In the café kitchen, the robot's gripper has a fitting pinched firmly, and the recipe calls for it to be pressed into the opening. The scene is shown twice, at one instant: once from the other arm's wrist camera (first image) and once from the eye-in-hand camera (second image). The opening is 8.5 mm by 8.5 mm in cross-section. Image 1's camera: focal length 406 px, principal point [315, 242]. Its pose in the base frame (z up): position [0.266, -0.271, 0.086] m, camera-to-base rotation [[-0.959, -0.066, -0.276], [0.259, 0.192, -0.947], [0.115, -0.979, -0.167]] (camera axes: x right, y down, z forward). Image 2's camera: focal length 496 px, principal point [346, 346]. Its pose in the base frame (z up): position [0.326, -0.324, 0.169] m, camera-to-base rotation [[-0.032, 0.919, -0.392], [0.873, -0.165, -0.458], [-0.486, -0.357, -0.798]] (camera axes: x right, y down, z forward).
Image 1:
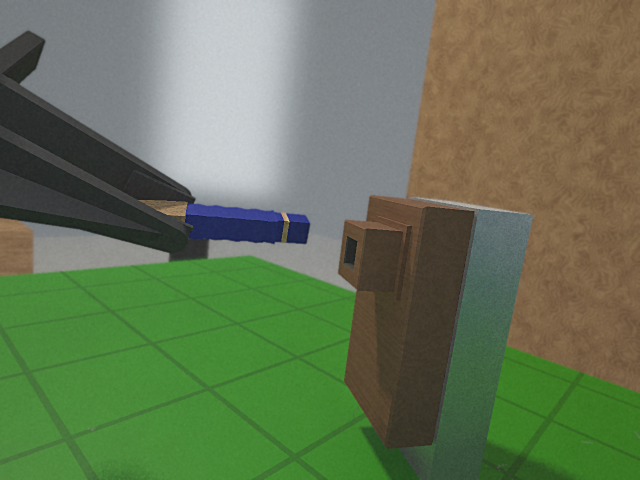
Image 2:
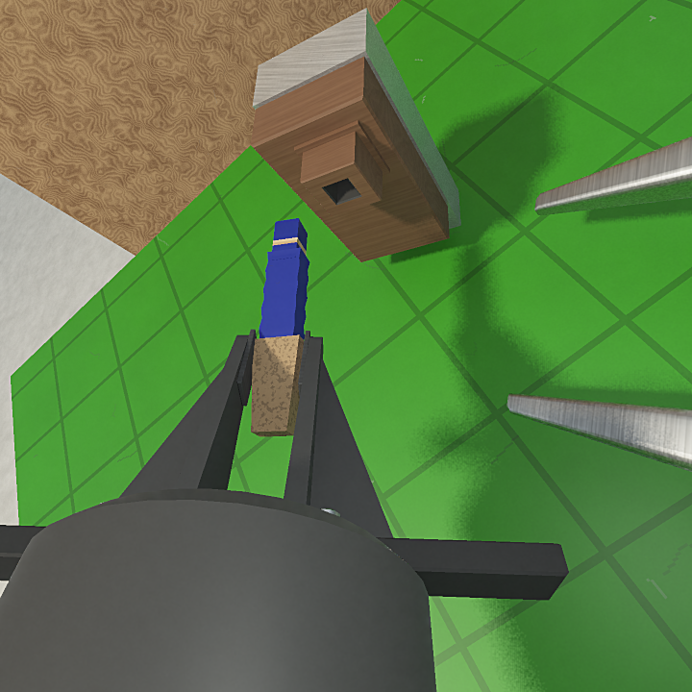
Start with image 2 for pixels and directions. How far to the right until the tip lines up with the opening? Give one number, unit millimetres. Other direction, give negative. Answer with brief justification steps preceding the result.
Tip at [291, 226], opening at [342, 192]
Gap along the axis ≈ 11.0 mm
Pushed straight in, it lands at [294, 198]
Its miss has a component of 47.2 px to the left
Scale that way ≈ 3.16 px/mm
Offset = 47.2 / 3.16 = 14.9 mm
Answer: 14.9
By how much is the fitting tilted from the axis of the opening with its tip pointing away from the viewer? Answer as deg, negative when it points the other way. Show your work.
Tip at [291, 226]
50 mm back along its center line: [278, 378]
If it were straight, that would be at [278, 378]
The difference has a component of 0.0 px away from the viewer
At about 1.21 px/mm, that's 0.0 / 1.21 = 0.0 mm
Its back end leans asin(0.0 / 50) = 0° that way
Answer: 0
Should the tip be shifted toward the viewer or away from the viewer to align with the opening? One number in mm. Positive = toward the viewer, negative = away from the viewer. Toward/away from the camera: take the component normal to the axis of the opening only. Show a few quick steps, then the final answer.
Image 2: tip at [291, 226], opening at [342, 192]
Image 1: tip at [306, 229], opening at [350, 253]
Let g be the gap along the axis, d the offset away from image 2's camera, and s the offset to the right in image 2
s ≈ -14.9 mm
In image 2 it looks 11.2 mm out along the axis: 0.76 g + 0.65 d + 0.04 s = 11.2
In image 1 it looks -7.1 mm across the axis (down is positive): 0.7 d + 0.72 s = -7.1
Solving: g = 11.1 mm, d = 5.2 mm
Answer: 5.2
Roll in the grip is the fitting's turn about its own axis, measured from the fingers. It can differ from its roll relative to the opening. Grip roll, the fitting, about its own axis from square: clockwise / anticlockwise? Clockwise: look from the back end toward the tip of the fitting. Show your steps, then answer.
Across its tip, its midline runs from [280, 228] to [303, 225]
Square in the fingers, that would run from [279, 226] to [304, 227]
So it's rolled about 15° anticlockwise
Answer: Anticlockwise
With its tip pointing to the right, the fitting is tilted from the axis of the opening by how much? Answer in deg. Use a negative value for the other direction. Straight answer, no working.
0
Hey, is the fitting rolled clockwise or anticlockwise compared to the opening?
Clockwise
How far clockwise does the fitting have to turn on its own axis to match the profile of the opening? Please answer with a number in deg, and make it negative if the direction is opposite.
-14
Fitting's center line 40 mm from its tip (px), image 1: [183, 219]
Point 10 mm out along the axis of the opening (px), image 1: [319, 251]
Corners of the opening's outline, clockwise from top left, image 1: [347, 237], [356, 242], [353, 269], [344, 262]
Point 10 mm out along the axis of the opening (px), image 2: [340, 218]
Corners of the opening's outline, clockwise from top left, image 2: [323, 188], [347, 179], [360, 196], [337, 204]
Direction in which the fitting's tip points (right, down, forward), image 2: [0.03, -0.92, 0.39]
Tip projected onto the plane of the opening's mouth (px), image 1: [336, 231]
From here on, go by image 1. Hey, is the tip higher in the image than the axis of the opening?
Yes
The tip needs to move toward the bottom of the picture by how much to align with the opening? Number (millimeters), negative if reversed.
6.7
